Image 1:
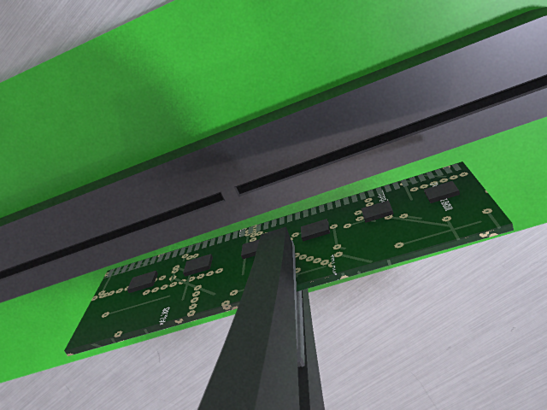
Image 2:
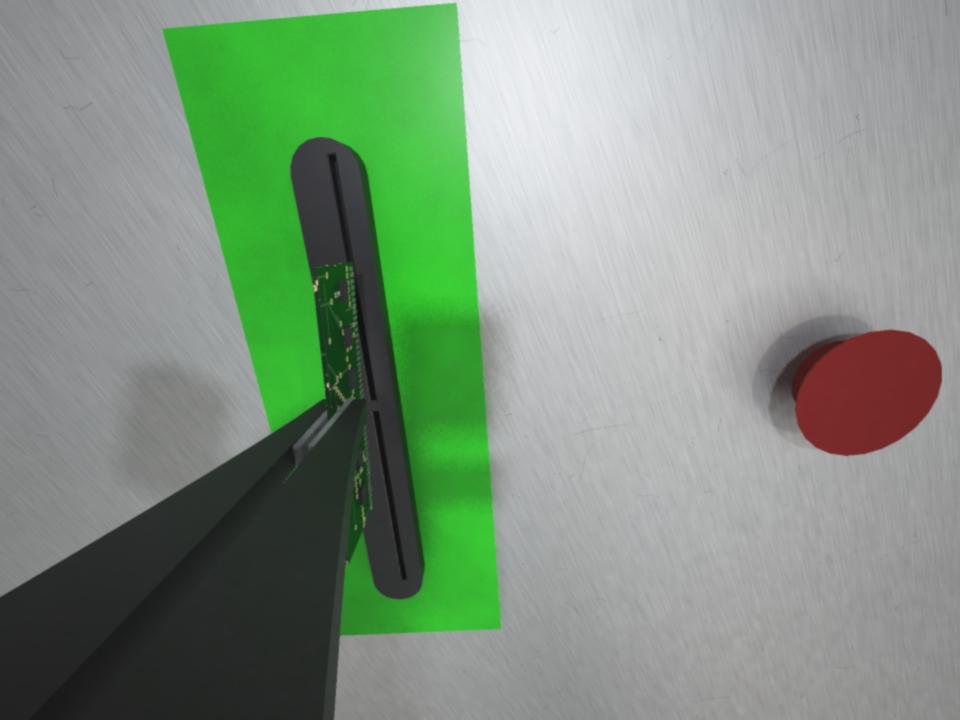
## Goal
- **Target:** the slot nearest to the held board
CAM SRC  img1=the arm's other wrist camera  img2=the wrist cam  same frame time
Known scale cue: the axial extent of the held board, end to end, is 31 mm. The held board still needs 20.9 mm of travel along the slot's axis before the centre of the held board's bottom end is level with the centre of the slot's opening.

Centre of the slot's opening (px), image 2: x=354, y=290
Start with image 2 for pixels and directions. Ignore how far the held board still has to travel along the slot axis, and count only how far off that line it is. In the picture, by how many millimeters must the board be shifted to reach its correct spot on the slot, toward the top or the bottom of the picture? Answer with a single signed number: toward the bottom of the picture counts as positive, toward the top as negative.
-33 mm
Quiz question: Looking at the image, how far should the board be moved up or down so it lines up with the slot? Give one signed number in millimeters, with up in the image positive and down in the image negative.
+33 mm
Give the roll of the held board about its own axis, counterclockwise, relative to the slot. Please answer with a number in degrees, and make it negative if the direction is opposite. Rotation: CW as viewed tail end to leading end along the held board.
-4
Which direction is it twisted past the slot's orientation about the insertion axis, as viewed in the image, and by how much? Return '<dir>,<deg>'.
clockwise,4
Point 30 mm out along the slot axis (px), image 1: x=411, y=182
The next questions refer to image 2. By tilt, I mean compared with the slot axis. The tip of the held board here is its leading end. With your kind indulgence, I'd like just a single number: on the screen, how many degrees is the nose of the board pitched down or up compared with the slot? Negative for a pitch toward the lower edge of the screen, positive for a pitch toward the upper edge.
-4°
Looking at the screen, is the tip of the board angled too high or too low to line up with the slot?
Too low
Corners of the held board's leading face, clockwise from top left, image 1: x=115, y=267, x=452, y=164, x=454, y=170, x=118, y=272
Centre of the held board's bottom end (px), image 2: x=361, y=393
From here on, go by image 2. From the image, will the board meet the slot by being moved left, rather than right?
Yes
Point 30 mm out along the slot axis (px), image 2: x=326, y=308
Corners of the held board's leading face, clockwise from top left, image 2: x=348, y=269, x=353, y=269, x=372, y=500, x=368, y=500
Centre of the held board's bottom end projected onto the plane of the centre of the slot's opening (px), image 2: x=375, y=372
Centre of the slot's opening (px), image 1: x=396, y=134
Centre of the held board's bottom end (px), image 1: x=276, y=221
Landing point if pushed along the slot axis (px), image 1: x=282, y=185
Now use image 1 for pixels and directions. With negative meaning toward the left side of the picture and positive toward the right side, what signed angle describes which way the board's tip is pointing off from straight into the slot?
-4°
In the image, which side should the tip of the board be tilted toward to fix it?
Right
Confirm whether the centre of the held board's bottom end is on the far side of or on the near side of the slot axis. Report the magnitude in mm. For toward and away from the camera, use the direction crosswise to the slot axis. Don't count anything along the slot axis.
Far side, 13 mm
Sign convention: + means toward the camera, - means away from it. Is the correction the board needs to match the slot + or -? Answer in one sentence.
The correction is +.
